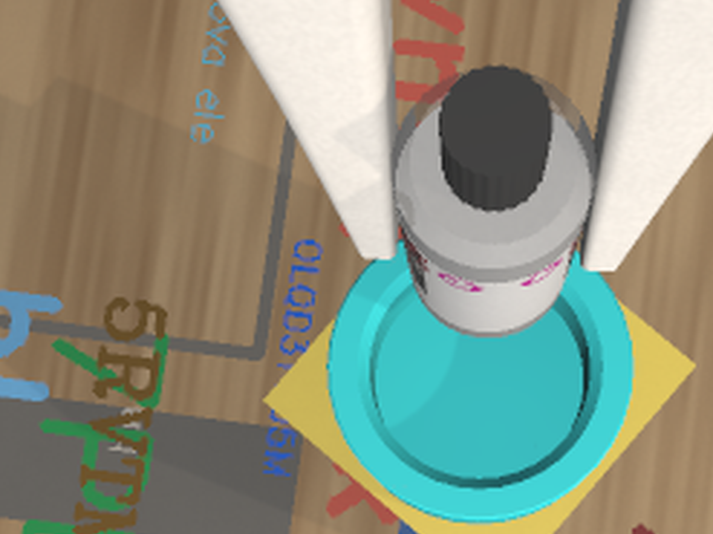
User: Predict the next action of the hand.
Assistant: Move the gripped container 14 mm toward the bottom of the picture. Then slide it straight in.
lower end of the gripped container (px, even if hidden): [488, 263]
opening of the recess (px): [479, 366]
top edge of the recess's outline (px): [479, 256]
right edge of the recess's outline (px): [591, 365]
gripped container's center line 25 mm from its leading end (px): [490, 213]

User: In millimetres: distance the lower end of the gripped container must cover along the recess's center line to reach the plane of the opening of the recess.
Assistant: Hard to tell from nearly end-on: about 0 to 12 mm. A look from the side would help.
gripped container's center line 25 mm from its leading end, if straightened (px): [491, 212]
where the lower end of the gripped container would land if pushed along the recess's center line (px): [488, 265]
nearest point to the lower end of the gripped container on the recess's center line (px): [479, 364]
